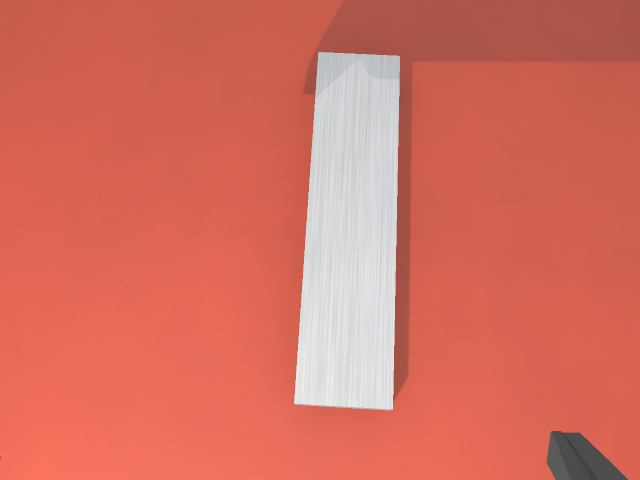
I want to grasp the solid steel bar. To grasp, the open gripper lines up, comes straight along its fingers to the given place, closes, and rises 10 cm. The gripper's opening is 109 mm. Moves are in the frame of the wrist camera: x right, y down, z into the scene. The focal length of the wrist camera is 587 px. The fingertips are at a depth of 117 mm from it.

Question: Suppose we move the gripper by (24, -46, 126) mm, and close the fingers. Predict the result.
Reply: The fingers miss it, and close on air.

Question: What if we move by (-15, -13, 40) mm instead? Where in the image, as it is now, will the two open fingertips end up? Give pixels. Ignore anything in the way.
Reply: (23, 341) and (431, 344)

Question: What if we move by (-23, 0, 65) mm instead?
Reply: (38, 370) and (391, 372)

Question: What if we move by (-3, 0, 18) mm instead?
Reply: (29, 415) and (503, 418)
